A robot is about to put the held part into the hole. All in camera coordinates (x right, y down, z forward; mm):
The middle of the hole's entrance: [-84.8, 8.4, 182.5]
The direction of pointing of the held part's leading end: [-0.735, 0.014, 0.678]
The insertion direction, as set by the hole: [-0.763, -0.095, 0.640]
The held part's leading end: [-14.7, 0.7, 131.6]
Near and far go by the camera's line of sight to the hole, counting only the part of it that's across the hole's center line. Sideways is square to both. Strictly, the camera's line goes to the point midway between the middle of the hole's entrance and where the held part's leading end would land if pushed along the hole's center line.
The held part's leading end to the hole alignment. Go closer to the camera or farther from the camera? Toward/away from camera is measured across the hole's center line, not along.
Closer

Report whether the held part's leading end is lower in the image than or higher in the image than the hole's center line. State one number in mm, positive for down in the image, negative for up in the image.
-16.8

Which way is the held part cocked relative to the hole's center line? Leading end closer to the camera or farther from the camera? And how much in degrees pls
4° farther

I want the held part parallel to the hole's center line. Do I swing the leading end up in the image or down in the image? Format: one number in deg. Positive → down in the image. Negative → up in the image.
-6
